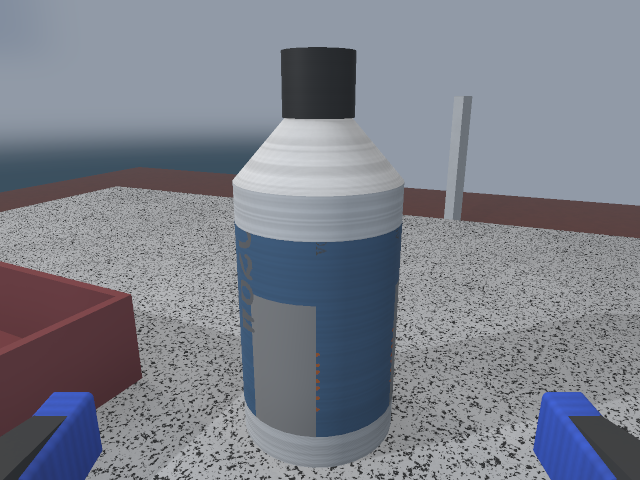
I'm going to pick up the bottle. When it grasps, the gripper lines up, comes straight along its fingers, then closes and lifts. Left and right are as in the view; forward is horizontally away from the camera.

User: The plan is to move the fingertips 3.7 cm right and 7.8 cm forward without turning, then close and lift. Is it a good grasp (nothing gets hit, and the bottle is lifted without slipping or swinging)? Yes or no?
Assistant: No
